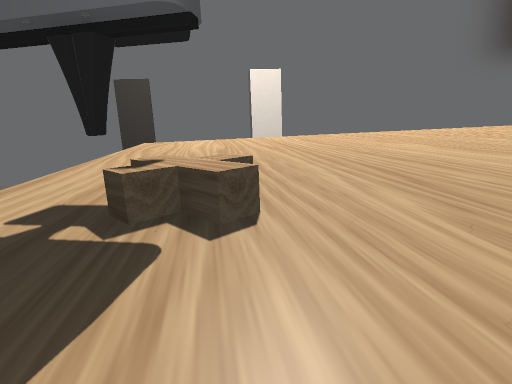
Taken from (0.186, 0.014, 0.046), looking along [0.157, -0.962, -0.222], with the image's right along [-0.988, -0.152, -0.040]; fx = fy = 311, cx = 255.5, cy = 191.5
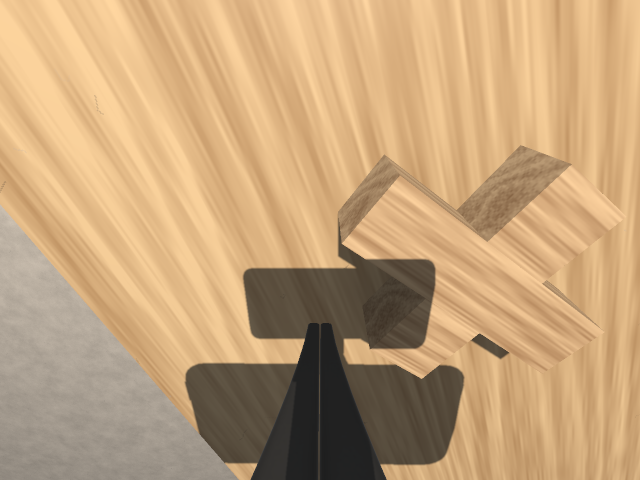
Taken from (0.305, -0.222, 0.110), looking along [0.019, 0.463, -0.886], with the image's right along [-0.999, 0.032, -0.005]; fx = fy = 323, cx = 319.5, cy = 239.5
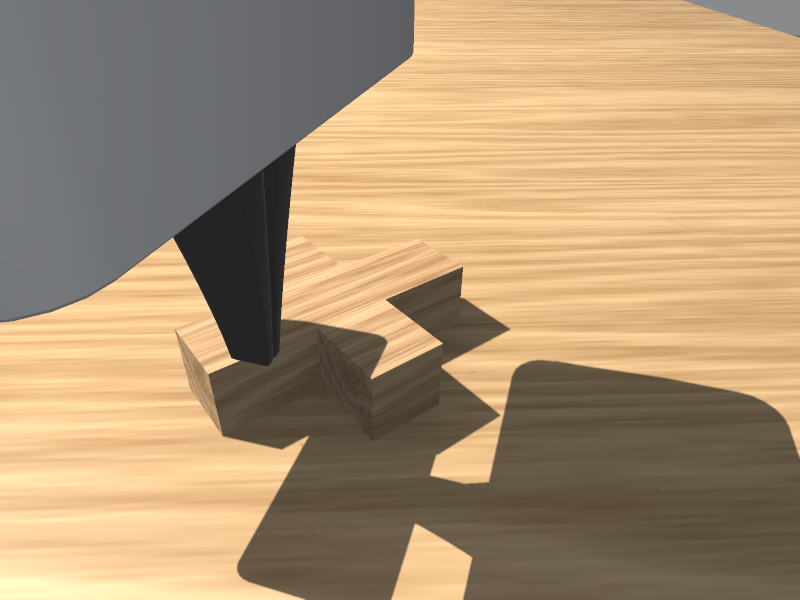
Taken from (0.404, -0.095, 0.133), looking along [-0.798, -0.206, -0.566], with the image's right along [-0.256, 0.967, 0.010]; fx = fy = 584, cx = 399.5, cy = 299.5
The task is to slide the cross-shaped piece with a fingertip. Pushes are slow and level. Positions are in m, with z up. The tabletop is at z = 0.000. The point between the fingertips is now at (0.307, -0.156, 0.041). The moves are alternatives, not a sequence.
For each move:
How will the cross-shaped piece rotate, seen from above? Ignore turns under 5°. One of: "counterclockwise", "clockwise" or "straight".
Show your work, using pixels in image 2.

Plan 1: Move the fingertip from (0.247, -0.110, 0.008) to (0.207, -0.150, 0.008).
Center of mass: (467, 270)
Path: (462, 354) to (587, 276)
Looking along the push, its line passes 0.039 m right of the center of mass.
Pushing on the right turns it counterclockwise.
Answer: counterclockwise

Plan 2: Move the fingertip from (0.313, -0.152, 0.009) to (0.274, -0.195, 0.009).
Center of mass: (467, 270)
Path: (304, 280) to (423, 162)
Looking along the push, its line passes 0.040 m left of the center of mass.
Pushing on the left turns it clockwise.
Answer: clockwise

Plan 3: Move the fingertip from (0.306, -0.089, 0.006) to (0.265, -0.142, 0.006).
Center of mass: (467, 270)
Path: (327, 385) to (426, 294)
The line of the push goes through the center of mass.
That leaves almost no lever to turn it.
Answer: straight
